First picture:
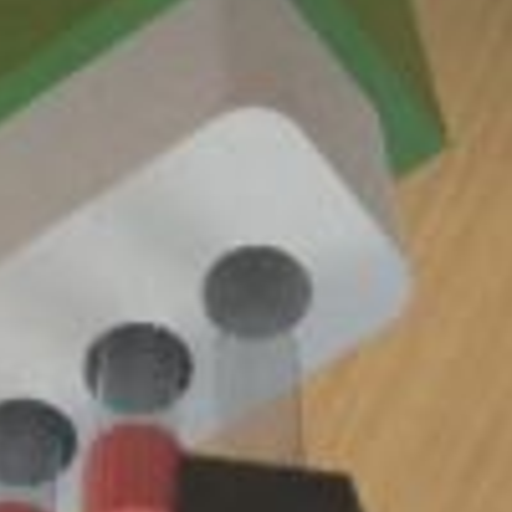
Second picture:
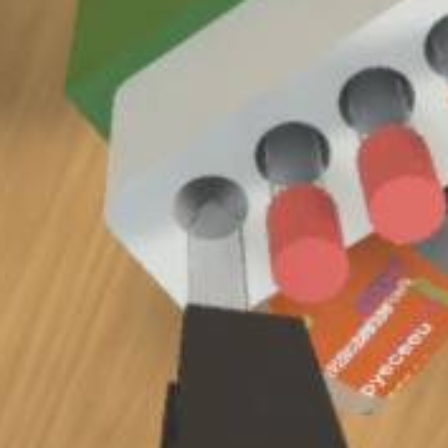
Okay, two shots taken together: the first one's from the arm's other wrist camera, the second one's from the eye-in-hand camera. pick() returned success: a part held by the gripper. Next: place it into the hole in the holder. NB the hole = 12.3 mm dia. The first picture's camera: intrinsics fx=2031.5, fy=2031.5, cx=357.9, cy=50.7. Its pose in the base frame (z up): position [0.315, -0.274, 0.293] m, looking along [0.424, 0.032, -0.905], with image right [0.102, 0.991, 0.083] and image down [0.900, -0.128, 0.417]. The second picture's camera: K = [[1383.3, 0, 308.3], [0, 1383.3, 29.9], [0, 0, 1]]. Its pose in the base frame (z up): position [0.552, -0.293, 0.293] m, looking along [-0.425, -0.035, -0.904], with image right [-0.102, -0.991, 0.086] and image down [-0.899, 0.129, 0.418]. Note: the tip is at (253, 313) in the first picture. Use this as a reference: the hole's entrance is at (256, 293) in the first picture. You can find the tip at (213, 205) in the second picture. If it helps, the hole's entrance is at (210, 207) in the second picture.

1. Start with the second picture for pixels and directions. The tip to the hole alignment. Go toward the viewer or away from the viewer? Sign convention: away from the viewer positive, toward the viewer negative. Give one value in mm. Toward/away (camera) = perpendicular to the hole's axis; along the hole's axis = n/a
2
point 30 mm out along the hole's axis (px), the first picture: (268, 456)
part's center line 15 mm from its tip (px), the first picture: (258, 391)
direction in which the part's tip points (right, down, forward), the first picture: [-0.08, -0.42, 0.91]
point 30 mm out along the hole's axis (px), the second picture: (215, 320)
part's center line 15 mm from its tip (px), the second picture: (216, 258)
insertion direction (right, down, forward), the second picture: [-0.09, -0.42, 0.90]
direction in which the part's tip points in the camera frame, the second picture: [-0.09, -0.42, 0.90]
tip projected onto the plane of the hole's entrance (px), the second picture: (213, 199)
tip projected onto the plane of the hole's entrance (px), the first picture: (253, 305)
